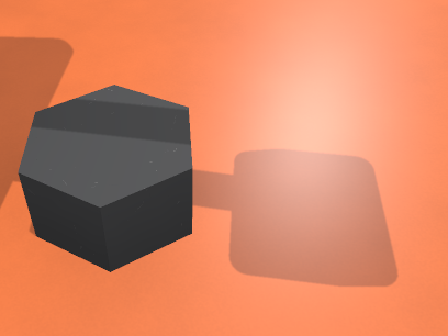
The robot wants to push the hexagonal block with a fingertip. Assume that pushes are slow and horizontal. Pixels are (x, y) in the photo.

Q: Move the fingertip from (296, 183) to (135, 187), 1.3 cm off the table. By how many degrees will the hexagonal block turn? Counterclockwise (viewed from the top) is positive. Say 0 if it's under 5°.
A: -7
